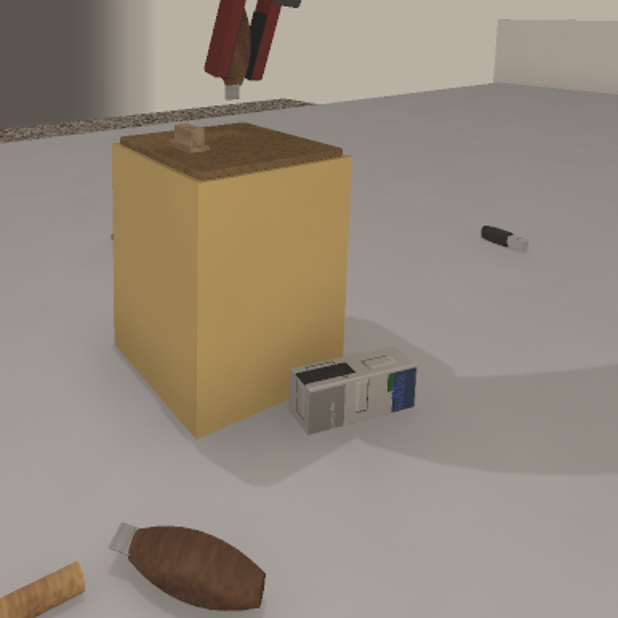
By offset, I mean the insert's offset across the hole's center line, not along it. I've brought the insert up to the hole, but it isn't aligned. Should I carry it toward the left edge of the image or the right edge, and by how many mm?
The left edge, 21 mm

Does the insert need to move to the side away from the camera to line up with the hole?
No

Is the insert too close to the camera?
No.

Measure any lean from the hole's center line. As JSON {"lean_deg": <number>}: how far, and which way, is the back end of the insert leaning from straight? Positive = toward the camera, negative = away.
{"lean_deg": -12}

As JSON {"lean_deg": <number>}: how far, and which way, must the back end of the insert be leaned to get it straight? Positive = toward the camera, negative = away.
{"lean_deg": 12}
